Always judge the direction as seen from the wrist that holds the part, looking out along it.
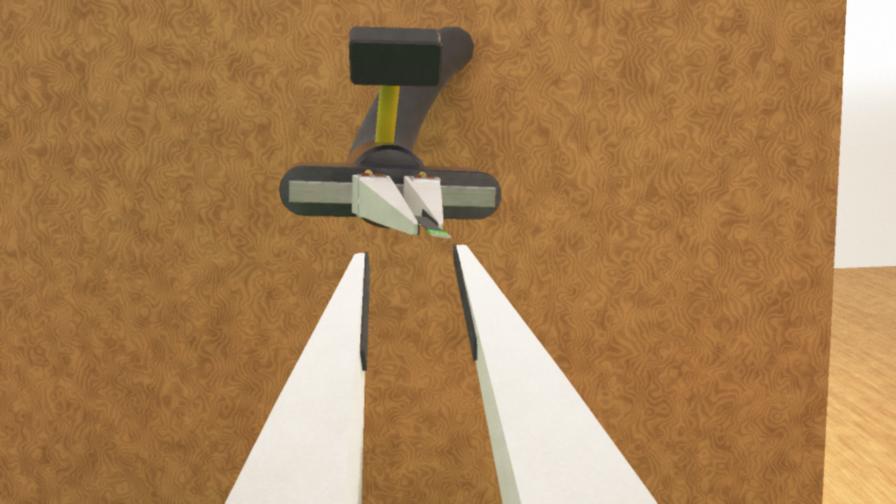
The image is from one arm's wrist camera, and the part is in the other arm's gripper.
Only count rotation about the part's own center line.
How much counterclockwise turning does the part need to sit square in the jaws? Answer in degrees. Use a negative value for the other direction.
-8
